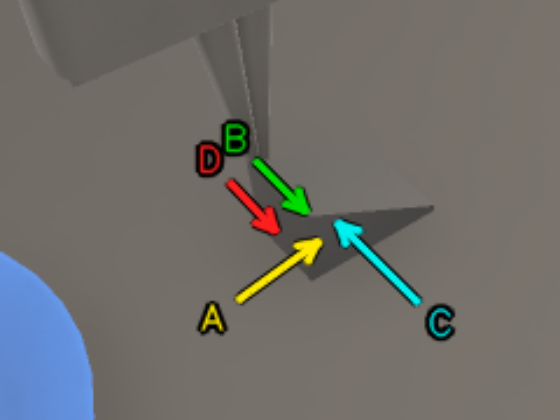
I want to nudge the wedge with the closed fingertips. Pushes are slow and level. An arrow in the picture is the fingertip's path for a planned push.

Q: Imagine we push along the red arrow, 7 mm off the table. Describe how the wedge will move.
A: It slides, and turns counterclockwise by about 20° (seen from above).
